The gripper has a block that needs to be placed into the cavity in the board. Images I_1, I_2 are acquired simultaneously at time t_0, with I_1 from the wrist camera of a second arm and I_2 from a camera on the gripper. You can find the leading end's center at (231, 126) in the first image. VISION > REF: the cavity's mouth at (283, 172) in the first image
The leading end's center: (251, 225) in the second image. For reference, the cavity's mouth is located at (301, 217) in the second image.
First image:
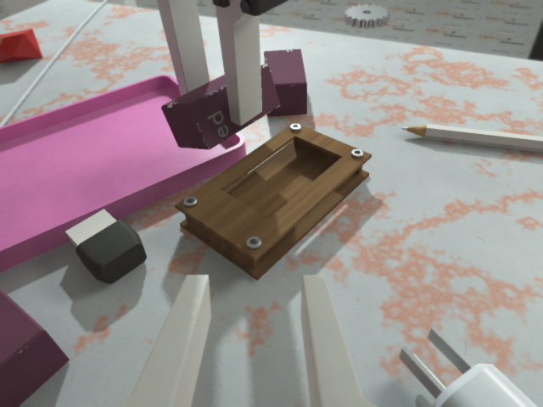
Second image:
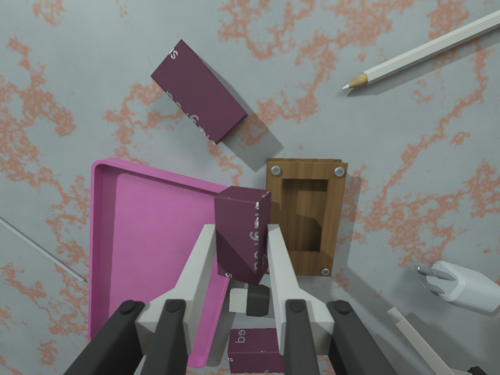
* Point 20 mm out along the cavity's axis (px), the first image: (281, 139)
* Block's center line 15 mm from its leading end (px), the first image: (220, 99)
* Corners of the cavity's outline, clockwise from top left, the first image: (220, 189), (294, 135), (342, 156), (269, 218)
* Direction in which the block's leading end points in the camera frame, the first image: [0.30, 0.84, 0.45]
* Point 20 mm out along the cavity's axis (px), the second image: (307, 232)
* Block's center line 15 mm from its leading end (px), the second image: (241, 236)
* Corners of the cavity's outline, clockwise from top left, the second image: (281, 178), (329, 179), (319, 253), (277, 251)
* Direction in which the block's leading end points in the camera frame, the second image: [0.39, -0.27, 0.88]
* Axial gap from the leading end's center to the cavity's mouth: 13.3 mm
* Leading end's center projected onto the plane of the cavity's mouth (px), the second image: (251, 216)
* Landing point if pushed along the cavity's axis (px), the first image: (234, 147)
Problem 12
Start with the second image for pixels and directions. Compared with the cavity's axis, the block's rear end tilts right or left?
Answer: Left
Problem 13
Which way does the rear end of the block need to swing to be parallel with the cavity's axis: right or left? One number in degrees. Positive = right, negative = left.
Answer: 19.9
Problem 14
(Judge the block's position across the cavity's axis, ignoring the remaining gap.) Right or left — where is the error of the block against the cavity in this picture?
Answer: Left
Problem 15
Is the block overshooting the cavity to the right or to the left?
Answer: left
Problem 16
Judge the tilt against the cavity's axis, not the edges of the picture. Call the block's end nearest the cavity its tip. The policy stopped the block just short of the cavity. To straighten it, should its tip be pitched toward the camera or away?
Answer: Its tip should be pitched toward the camera.
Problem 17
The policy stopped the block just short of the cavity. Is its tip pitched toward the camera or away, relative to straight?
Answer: Its tip is pitched away from the camera.
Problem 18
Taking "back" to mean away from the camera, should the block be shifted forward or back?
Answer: back
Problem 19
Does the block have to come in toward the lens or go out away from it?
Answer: out
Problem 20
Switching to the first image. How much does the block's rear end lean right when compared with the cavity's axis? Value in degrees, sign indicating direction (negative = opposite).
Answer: -13.2
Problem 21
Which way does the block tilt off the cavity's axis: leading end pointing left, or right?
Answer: Right
